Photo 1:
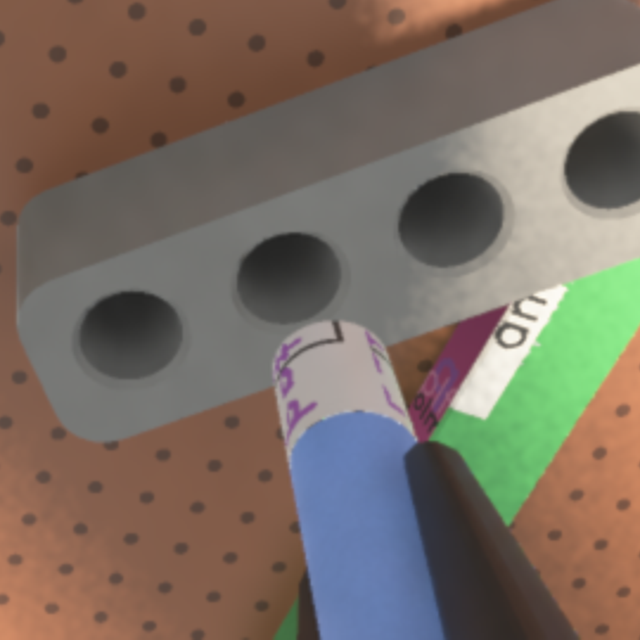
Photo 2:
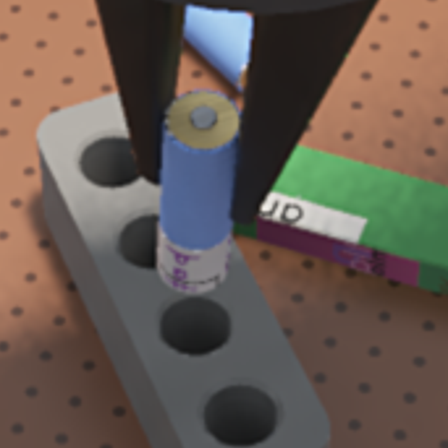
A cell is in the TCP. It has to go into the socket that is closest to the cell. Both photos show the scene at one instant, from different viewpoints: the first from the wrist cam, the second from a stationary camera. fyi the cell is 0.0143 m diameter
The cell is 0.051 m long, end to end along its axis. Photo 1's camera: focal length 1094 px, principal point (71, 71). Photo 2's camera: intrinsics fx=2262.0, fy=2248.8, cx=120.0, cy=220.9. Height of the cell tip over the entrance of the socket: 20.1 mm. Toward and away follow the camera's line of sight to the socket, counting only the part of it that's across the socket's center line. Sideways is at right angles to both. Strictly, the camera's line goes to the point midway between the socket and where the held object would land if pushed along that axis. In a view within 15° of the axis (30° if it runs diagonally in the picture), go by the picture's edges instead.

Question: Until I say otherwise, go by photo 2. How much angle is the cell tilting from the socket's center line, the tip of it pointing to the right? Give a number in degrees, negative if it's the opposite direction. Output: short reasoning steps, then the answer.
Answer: Tip at (192, 264)
50 mm back along its center line: (203, 120)
If it were straight, that would be at (189, 99)
The difference has a component of 13.8 px to the right
At about 5.5 px/mm, that's 13.8 / 5.5 = 2.5 mm
Its tail end leans asin(2.5 / 50) = 3° that way, so its tip points to the left
Final answer: -3

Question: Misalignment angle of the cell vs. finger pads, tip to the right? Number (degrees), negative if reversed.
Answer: 1

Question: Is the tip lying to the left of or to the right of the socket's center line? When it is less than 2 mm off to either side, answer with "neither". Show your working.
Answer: Tip at (192, 264), socket at (195, 322)
Gap along the axis ≈ 20.1 mm
Pushed straight in, it lands at (193, 322)
Its miss has a component of 1.8 px to the left
Scale that way ≈ 4.83 px/mm
Offset = 1.8 / 4.83 = 0.4 mm
Final answer: neither

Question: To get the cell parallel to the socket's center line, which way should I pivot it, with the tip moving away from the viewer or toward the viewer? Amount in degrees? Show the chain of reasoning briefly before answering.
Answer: Tip at (192, 264)
50 mm back along its center line: (203, 120)
If it were straight, that would be at (189, 99)
The difference has a component of 20.2 px toward the viewer
At about 4.11 px/mm, that's 20.2 / 4.11 = 4.9 mm
Its tail end leans asin(4.9 / 50) = 6° that way, so its tip points away from the viewer
Final answer: 6° toward
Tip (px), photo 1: (329, 366)
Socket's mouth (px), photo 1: (290, 283)
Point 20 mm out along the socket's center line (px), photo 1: (328, 368)
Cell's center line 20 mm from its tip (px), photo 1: (360, 485)
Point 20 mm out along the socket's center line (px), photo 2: (194, 264)
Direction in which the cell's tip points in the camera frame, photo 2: [-0.01, 0.54, 0.84]
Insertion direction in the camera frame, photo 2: [0.04, 0.62, 0.78]
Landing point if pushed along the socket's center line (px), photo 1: (291, 280)

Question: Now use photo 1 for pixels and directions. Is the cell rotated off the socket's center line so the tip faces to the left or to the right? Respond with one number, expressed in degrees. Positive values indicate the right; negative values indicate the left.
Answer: 6

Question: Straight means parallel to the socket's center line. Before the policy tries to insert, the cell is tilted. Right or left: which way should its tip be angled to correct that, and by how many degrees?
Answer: Left, 6 degrees
